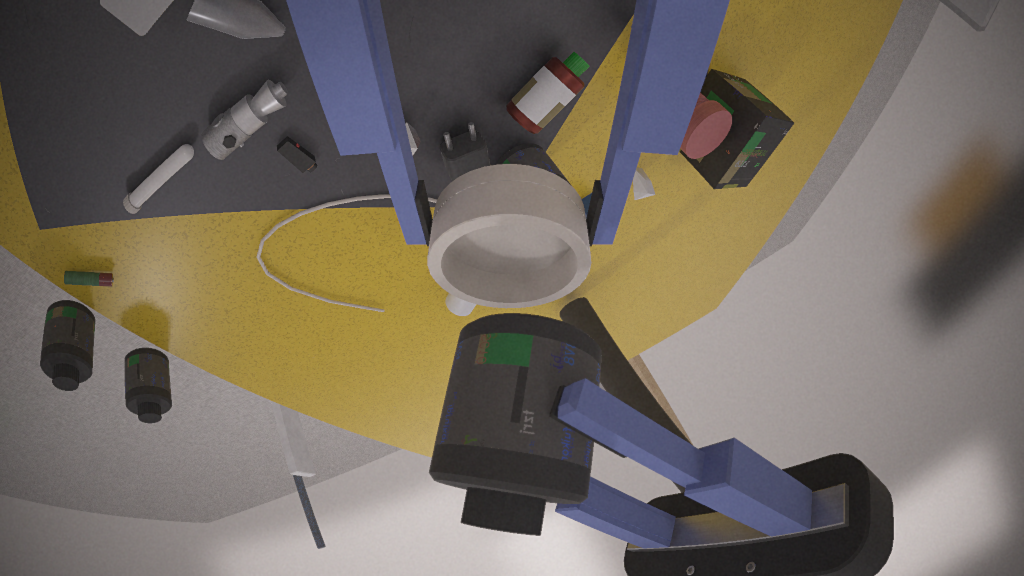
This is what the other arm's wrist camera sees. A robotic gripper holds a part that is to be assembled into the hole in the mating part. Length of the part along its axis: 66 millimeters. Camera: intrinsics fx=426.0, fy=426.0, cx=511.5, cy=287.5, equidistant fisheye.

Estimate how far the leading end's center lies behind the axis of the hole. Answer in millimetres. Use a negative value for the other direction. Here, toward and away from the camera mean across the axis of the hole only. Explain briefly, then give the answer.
Leading end at (530, 344), hole at (509, 269)
Gap along the axis ≈ 30.2 mm
Pushed straight in, it lands at (528, 274)
Its miss has a component of 5.5 px away from the viewer
Scale that way ≈ 1.42 px/mm
Offset = 5.5 / 1.42 = 3.9 mm
Answer: +3.9
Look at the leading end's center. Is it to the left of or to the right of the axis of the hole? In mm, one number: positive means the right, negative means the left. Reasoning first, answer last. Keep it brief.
Leading end at (530, 344), hole at (509, 269)
Gap along the axis ≈ 30.2 mm
Pushed straight in, it lands at (528, 274)
Its miss has a component of 19.5 px to the right
Scale that way ≈ 2.55 px/mm
Offset = 19.5 / 2.55 = 7.6 mm
Answer: +7.6
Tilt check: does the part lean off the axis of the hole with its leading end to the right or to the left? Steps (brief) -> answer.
Leading end at (530, 344)
50 mm back along its center line: (508, 483)
If it were straight, that would be at (533, 484)
The difference has a component of 24.8 px to the left
At about 3.12 px/mm, that's 24.8 / 3.12 = 7.9 mm
Its rear end leans asin(7.9 / 50) = 9° that way, so its leading end points to the right
Answer: right
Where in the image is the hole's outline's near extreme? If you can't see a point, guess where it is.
(507, 225)
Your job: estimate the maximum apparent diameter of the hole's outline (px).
137 px
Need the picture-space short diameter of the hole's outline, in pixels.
77 px
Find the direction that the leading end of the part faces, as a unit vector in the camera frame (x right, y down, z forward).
[0.16, -0.85, 0.51]
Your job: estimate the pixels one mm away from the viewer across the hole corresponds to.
1.4
